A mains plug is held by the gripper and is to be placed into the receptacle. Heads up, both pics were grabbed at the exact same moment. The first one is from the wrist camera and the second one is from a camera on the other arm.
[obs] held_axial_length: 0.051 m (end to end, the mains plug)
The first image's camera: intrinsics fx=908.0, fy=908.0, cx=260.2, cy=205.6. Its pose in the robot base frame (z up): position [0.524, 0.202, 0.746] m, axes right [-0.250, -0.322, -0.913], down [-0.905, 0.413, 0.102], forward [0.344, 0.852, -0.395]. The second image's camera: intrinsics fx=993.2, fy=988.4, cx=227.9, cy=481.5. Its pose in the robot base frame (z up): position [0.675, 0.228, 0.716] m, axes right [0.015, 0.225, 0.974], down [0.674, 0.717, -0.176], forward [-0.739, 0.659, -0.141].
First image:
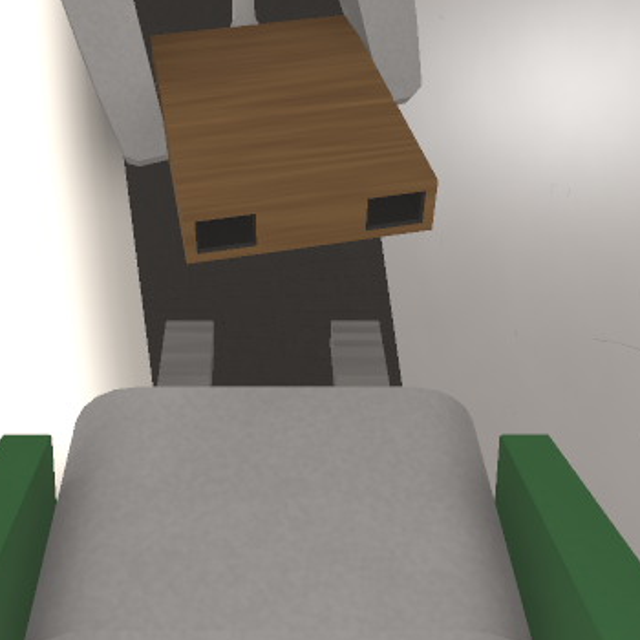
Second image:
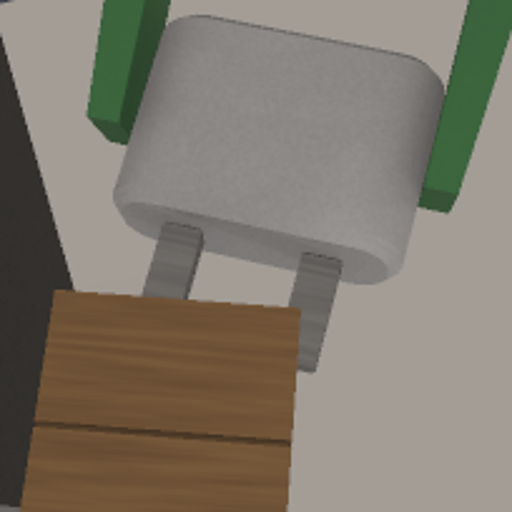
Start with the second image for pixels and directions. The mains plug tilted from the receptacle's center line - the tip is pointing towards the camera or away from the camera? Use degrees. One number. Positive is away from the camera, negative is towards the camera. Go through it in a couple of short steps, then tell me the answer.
Tip at x=223, y=350
50 mm back along its center line: x=303, y=64
If it were straight, that would be at x=249, y=81
The difference has a component of 28.7 px towards the camera
At about 4.32 px/mm, that's 28.7 / 4.32 = 6.6 mm
Its rear end leans asin(6.6 / 50) = 8° that way, so its tip points away from the camera
Final answer: +8
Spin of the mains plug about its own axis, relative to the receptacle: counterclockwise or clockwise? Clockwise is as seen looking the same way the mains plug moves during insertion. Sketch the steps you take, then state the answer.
Across its tip, its midline runs from x=134, y=329 to x=315, y=371
Matched to the receptacle, that would run from x=134, y=328 to x=314, y=372
So it's rolled about 2° clockwise
Final answer: clockwise
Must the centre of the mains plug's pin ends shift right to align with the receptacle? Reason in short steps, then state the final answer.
Tip at x=223, y=350, receptacle at x=179, y=313
Gap along the axis ≈ 2.7 mm
Pushed straight in, it lands at x=222, y=366
Its miss has a component of 48.4 px right
Scale that way ≈ 7.0 px/mm
Offset = 48.4 / 7.0 = 6.9 mm
Final answer: no
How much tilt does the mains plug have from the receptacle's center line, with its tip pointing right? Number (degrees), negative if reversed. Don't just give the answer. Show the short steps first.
Tip at x=223, y=350
50 mm back along its center line: x=303, y=64
If it were straight, that would be at x=249, y=81
The difference has a component of 50.2 px right
At about 6.09 px/mm, that's 50.2 / 6.09 = 8.2 mm
Its rear end leans asin(8.2 / 50) = 9° that way, so its tip points left
Final answer: -9
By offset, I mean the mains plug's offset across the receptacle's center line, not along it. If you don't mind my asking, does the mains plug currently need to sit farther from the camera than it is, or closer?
closer
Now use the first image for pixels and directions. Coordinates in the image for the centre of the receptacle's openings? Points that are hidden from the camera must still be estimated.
x=311, y=222
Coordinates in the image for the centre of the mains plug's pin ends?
x=272, y=330
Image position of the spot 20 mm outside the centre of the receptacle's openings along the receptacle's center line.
x=351, y=337
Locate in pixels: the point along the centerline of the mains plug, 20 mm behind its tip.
x=274, y=442
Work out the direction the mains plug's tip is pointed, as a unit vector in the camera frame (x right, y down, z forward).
[0.00, -0.54, 0.84]
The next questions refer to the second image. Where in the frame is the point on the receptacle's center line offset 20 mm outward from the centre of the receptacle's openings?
x=192, y=188
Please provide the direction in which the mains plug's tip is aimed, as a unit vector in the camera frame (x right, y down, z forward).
[-0.25, 0.95, -0.19]
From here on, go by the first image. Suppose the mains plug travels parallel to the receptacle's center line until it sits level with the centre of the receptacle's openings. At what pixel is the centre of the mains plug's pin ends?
x=268, y=315
